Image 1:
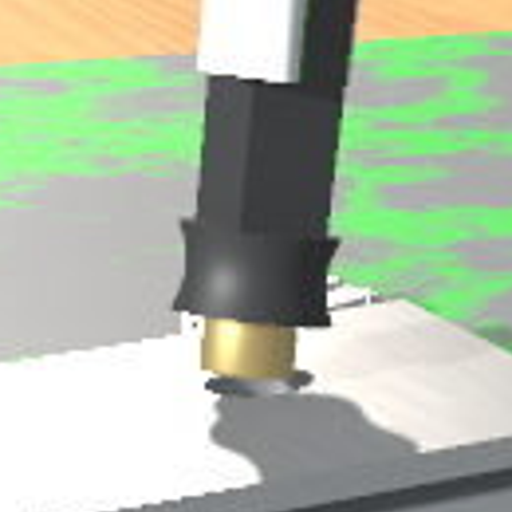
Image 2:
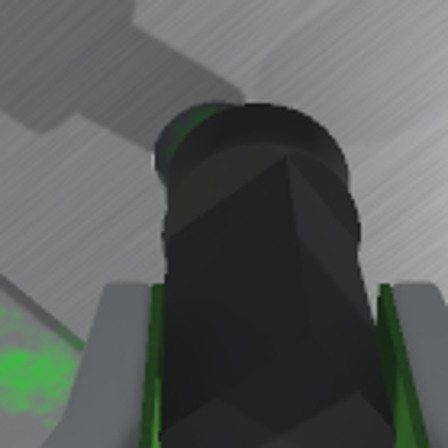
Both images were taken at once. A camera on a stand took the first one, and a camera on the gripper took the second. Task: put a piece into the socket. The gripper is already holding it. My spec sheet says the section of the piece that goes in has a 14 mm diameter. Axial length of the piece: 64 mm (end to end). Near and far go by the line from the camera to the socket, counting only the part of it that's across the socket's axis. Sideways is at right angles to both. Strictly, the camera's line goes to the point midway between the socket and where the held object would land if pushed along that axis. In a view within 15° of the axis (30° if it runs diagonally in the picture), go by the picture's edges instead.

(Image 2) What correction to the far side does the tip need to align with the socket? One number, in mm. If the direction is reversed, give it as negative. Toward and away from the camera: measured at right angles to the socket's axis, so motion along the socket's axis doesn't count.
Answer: -2

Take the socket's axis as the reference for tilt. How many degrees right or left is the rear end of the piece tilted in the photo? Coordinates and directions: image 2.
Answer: 9° left.

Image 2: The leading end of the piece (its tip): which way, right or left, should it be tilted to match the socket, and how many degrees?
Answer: Left, 9°

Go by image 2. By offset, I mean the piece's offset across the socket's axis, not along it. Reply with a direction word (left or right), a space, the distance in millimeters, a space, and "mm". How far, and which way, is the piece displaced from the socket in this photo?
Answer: right 5 mm

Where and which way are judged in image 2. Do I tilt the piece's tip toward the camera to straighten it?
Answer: Yes.

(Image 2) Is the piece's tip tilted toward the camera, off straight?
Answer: No.

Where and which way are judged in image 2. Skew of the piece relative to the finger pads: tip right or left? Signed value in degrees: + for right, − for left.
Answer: 0
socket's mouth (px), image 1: (259, 381)
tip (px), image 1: (245, 374)
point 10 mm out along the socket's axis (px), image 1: (253, 319)
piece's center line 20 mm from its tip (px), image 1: (259, 245)
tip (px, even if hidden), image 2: (255, 163)
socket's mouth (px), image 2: (211, 155)
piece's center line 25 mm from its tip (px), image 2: (261, 247)
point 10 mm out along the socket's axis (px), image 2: (228, 193)
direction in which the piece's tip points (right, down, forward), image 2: [0.00, -0.52, 0.85]
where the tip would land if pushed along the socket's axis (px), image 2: (250, 152)
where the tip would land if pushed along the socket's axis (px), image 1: (247, 391)
